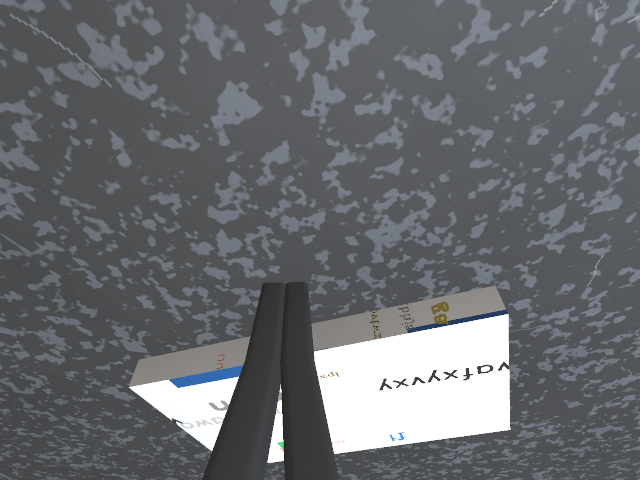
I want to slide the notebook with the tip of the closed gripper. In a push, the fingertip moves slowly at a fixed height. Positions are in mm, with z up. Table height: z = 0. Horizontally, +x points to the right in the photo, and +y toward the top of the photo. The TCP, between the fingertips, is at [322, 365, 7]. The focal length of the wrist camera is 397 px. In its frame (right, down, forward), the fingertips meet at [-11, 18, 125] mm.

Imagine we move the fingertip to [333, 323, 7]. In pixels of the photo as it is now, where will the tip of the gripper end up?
[320, 367]

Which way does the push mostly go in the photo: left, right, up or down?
down

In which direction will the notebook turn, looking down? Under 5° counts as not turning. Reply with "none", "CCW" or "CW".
none

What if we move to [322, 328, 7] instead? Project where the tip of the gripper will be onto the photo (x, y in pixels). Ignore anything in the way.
[292, 361]
